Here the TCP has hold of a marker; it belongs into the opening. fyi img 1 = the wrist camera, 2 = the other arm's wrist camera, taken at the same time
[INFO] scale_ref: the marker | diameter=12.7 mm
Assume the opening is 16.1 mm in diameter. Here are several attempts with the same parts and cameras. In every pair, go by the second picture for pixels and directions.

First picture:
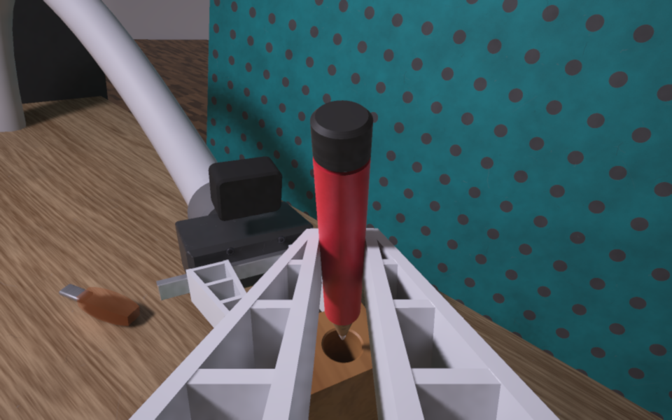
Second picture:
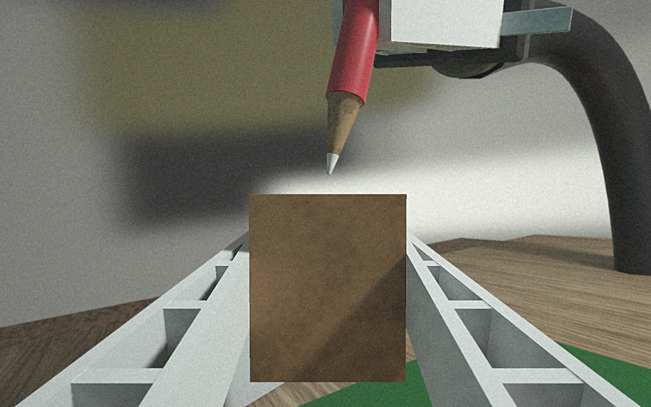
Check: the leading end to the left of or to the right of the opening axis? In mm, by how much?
right, 1.4 mm

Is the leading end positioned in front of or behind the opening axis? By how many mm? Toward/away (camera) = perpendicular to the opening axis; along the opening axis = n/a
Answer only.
behind, 1.2 mm
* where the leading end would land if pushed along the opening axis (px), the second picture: (328, 194)
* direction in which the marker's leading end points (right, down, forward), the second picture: [-0.21, 0.97, -0.14]

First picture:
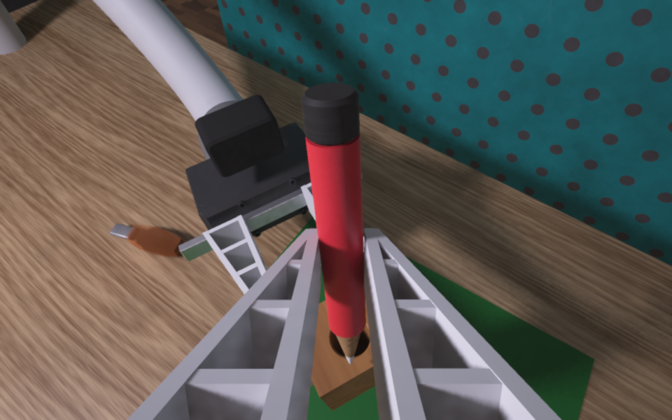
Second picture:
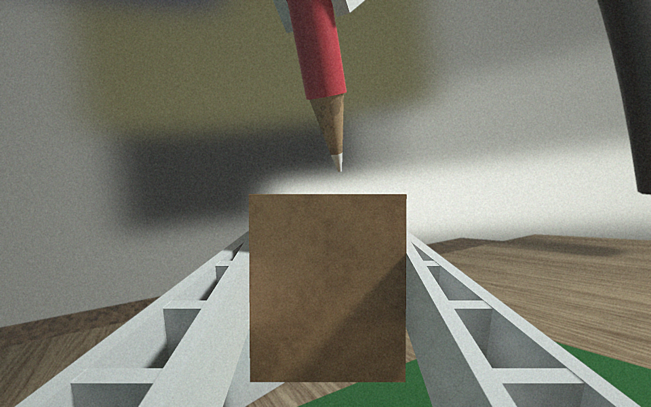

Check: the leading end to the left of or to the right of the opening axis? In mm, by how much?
right, 4.9 mm

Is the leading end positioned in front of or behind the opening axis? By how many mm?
behind, 10.4 mm
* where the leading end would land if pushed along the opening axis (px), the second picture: (339, 194)
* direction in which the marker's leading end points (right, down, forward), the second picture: [0.18, 0.93, 0.33]

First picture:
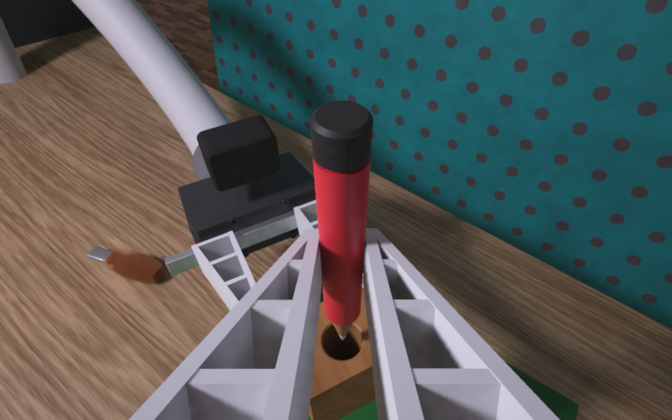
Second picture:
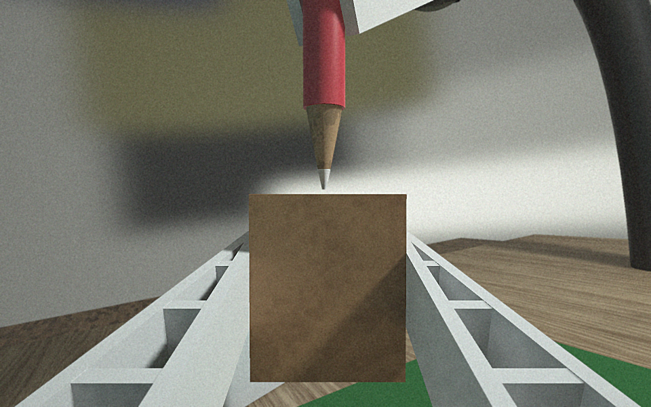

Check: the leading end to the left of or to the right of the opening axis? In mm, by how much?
0.0 mm

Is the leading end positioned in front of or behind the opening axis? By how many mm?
0.0 mm
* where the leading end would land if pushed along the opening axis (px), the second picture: (324, 194)
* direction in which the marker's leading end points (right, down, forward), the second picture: [0.00, 1.00, 0.03]

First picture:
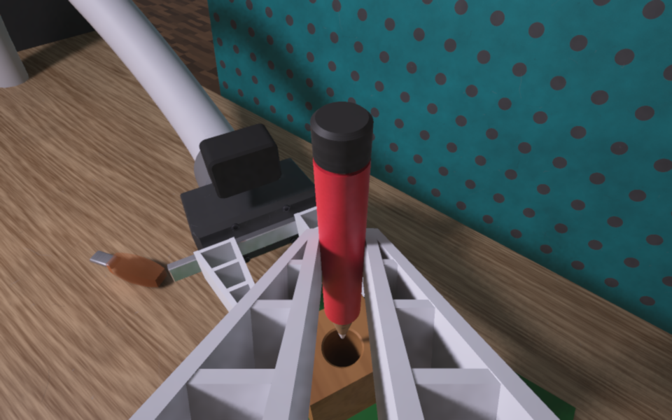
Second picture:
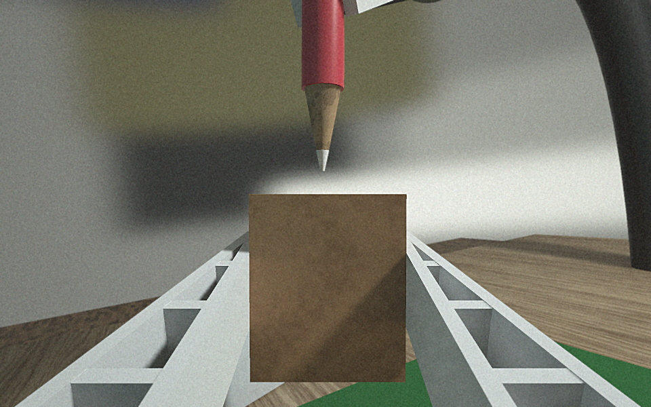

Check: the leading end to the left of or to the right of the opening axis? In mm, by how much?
left, 0.5 mm

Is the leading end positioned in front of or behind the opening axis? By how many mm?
in front, 0.9 mm
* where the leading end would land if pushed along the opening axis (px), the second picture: (322, 194)
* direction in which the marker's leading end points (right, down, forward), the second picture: [0.00, 1.00, 0.02]

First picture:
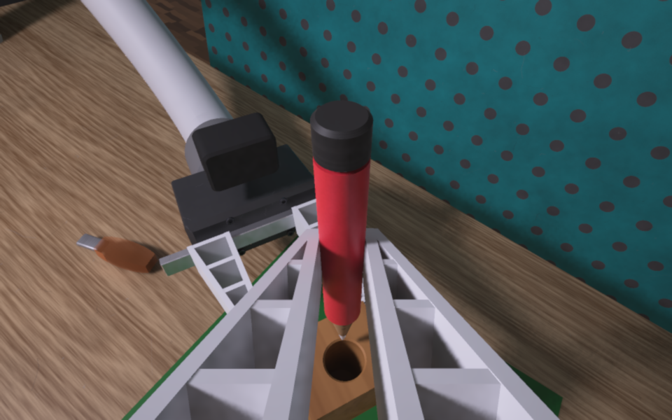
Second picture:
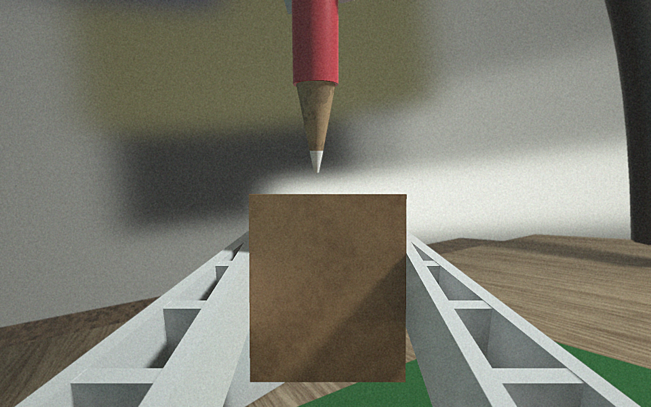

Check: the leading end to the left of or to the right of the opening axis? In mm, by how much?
left, 2.2 mm

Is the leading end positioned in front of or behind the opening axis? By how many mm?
in front, 6.2 mm
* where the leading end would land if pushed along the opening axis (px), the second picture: (316, 194)
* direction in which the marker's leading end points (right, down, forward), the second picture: [0.01, 0.99, 0.12]

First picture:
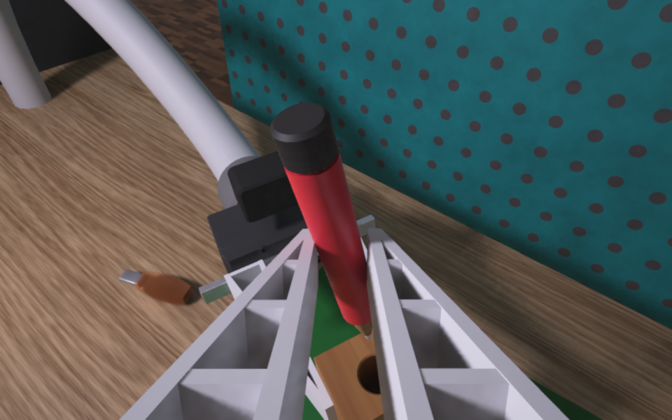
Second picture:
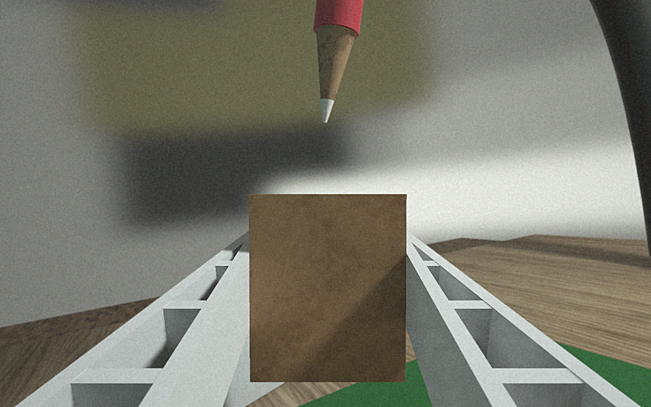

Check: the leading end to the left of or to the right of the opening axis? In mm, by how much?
right, 0.1 mm

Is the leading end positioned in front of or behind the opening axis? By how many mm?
in front, 7.5 mm
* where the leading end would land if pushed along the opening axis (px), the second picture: (324, 193)
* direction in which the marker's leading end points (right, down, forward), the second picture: [-0.13, 0.99, 0.10]
